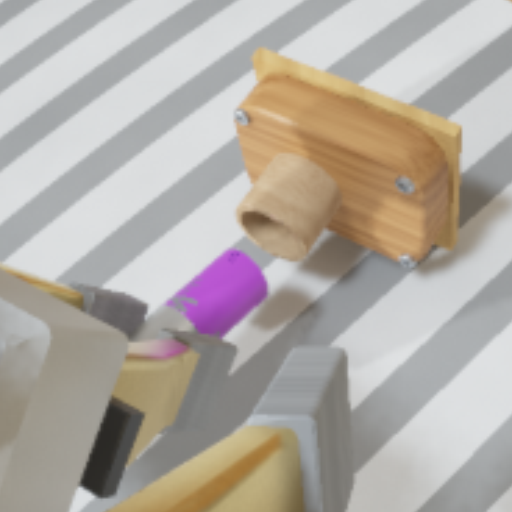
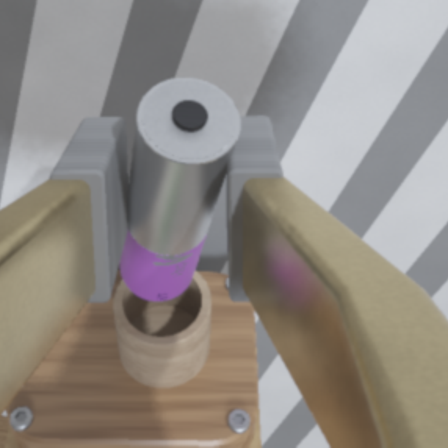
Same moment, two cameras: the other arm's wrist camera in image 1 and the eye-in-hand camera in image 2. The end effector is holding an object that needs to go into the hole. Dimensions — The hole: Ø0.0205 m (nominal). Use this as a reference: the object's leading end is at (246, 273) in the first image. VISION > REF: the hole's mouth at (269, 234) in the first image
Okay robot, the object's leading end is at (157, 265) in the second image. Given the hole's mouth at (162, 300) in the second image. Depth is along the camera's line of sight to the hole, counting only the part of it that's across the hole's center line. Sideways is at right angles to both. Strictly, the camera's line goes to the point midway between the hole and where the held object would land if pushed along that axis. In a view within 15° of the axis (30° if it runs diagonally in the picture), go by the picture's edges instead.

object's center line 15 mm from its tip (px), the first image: (211, 304)
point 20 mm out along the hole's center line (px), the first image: (232, 286)
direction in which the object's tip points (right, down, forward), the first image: [0.53, -0.59, 0.60]
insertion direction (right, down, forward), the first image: [0.44, -0.77, 0.46]
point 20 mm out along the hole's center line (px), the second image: (160, 253)
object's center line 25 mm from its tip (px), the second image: (167, 219)
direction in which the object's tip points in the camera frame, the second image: [-0.14, 0.60, 0.78]
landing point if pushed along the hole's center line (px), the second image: (158, 297)
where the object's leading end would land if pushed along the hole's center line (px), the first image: (272, 237)
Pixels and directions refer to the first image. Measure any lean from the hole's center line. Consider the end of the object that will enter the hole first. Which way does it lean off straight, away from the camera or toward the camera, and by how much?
Away from the camera, 8°
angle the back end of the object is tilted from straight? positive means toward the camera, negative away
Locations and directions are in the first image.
+8°
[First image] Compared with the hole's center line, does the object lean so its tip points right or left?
right
